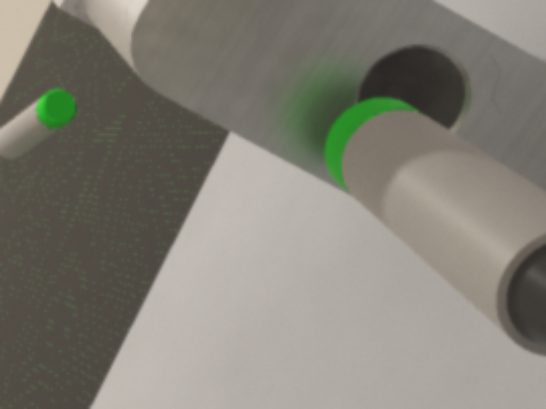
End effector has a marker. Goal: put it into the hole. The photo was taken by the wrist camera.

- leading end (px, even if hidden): (374, 145)
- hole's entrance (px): (412, 100)
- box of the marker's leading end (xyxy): [329, 103, 419, 187]
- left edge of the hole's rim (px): (359, 99)
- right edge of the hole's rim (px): (466, 100)
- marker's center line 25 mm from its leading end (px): (440, 195)
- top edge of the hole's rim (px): (420, 48)
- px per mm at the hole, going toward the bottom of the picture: 6.4
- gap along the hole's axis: 5.8 mm
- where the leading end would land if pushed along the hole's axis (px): (361, 135)
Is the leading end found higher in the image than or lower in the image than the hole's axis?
lower
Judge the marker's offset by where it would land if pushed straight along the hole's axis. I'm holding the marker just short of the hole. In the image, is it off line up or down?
down
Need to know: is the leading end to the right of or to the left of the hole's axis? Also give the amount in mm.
7.1 mm left
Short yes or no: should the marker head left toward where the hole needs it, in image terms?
No
